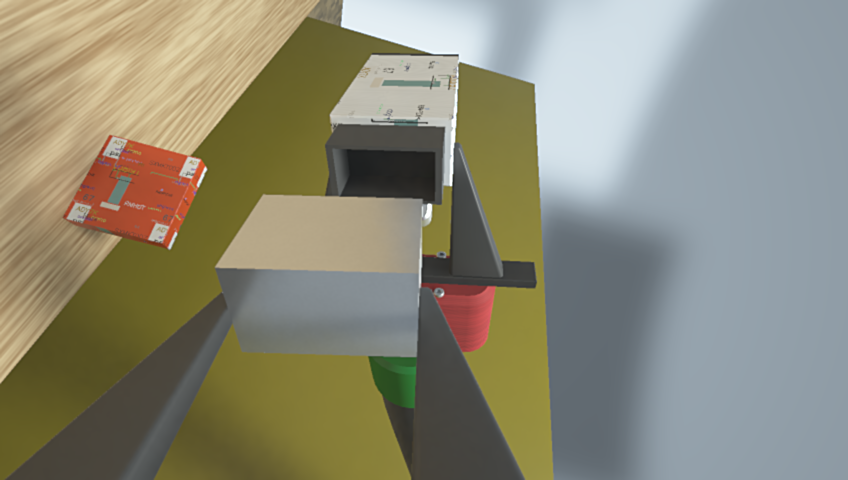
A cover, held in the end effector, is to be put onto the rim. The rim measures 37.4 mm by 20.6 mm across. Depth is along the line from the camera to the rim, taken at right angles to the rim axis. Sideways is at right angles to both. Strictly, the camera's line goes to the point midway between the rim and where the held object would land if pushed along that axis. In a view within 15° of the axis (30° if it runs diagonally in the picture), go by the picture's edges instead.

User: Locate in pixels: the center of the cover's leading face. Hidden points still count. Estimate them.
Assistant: (346, 236)
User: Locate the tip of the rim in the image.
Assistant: (385, 175)
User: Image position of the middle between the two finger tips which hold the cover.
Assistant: (332, 290)
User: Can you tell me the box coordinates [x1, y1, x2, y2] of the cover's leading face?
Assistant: [263, 194, 422, 274]
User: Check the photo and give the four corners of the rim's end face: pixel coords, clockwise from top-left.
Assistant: (324, 144), (442, 148), (441, 204), (333, 200)
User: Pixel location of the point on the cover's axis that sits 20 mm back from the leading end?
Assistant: (333, 281)
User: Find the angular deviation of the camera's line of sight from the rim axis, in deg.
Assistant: 30
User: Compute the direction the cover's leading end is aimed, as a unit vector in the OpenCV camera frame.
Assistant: [0.02, -0.57, 0.82]
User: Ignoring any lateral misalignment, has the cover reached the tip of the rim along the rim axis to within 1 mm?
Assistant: No
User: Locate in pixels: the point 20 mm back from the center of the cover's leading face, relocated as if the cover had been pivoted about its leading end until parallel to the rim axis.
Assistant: (329, 282)
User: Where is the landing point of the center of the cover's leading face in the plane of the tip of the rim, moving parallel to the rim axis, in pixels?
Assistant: (364, 191)
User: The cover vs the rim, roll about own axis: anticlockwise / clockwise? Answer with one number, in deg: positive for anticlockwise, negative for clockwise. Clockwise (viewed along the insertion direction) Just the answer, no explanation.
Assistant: -1
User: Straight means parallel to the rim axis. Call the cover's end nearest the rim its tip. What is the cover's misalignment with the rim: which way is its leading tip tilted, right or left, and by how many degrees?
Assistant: Left, 3 degrees
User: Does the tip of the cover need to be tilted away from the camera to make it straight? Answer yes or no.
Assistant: no
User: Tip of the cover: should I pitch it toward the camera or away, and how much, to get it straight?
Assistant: Toward, 3°
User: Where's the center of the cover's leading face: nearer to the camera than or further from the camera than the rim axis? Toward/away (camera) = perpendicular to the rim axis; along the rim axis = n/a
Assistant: Further
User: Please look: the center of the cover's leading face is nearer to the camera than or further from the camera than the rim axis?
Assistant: Further
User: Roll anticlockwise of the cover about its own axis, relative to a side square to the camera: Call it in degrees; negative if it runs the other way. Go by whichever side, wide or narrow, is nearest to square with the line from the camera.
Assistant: 18
